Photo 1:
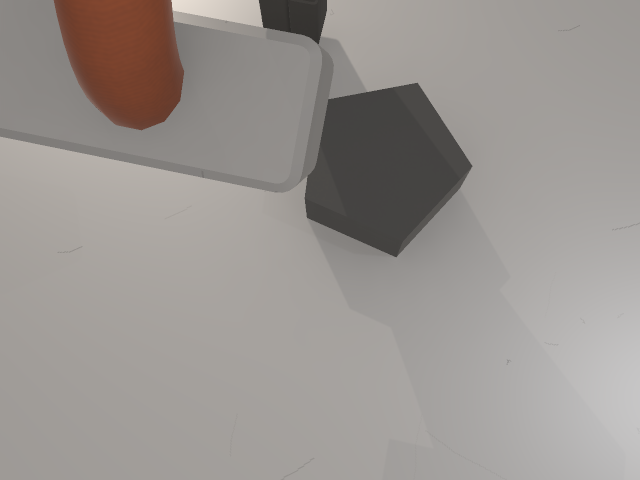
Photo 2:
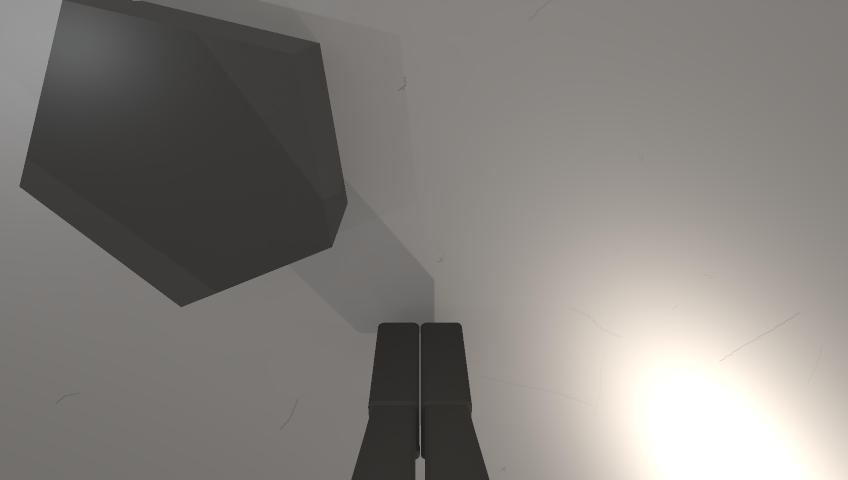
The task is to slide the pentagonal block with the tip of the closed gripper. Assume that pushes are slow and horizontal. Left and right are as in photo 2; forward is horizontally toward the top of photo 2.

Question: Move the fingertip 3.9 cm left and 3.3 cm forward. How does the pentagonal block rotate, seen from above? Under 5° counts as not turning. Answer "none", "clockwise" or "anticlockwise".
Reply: clockwise
